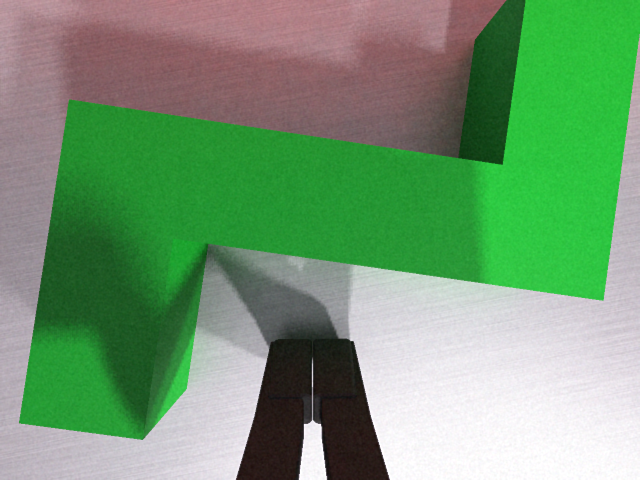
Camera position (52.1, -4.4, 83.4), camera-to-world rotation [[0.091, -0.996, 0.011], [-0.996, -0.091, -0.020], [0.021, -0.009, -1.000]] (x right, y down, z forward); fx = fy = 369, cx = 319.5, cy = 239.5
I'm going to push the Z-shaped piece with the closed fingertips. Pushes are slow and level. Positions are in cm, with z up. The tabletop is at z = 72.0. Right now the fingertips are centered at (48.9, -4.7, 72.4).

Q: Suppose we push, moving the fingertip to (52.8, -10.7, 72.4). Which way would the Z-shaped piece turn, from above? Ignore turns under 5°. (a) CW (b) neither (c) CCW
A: c

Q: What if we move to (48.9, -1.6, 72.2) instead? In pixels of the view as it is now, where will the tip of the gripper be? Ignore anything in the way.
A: (209, 342)

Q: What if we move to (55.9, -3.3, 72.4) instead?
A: (287, 114)
